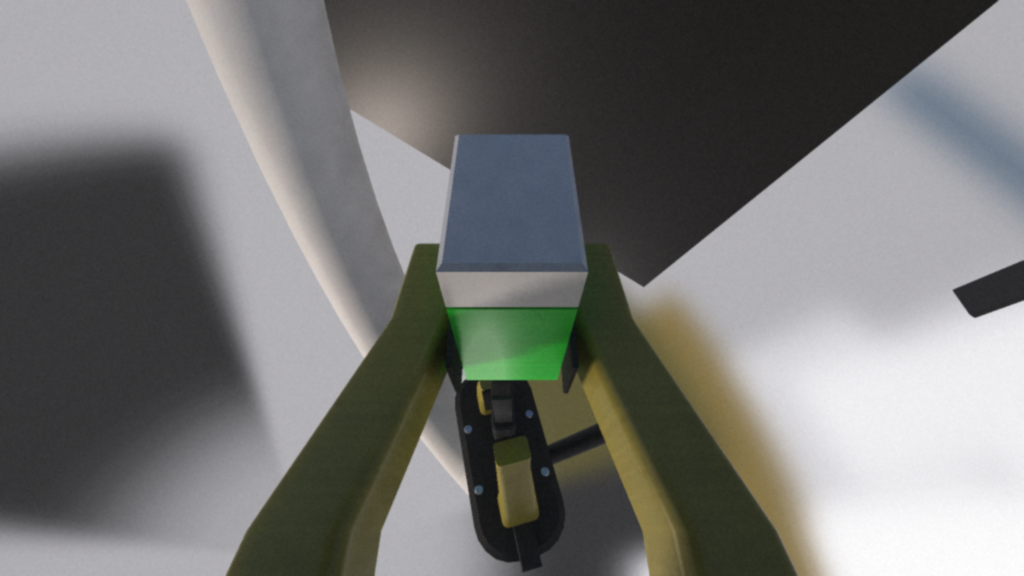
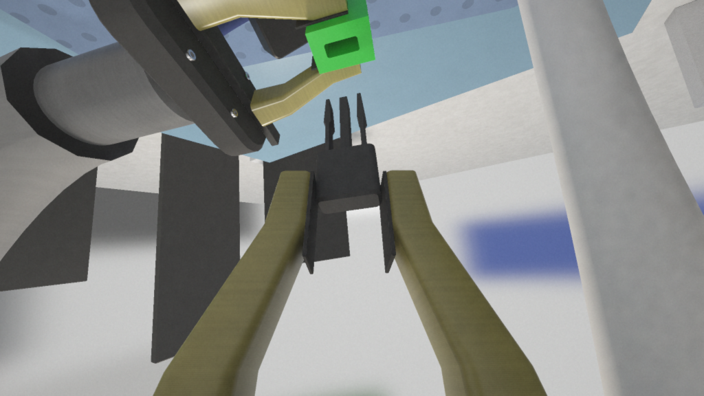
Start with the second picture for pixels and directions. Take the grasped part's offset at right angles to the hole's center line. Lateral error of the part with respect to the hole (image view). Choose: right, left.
Right
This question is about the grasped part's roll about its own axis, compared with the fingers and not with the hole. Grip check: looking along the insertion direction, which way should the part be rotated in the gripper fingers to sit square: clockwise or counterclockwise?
Clockwise
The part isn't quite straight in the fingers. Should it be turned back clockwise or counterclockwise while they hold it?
It should be turned back clockwise, 11 degrees.
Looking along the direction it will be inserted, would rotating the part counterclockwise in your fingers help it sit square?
No
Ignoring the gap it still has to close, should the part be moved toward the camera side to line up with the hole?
Yes
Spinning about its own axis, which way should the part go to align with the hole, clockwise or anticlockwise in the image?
It should go anticlockwise.
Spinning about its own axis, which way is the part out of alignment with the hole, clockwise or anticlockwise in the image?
It's out clockwise.
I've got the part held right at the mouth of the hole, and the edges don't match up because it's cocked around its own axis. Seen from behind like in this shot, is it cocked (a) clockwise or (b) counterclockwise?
a
